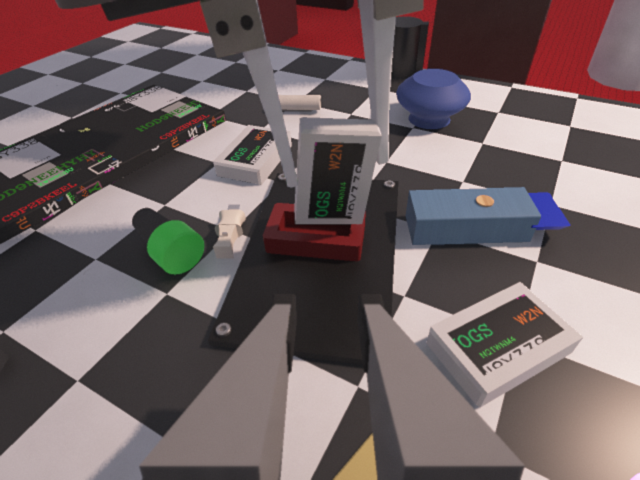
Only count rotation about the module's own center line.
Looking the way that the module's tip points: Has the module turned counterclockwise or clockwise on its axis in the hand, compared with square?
clockwise

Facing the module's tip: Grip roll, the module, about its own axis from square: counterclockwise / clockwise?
counterclockwise

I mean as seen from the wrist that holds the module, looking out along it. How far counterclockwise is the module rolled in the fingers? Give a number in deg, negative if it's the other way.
-9
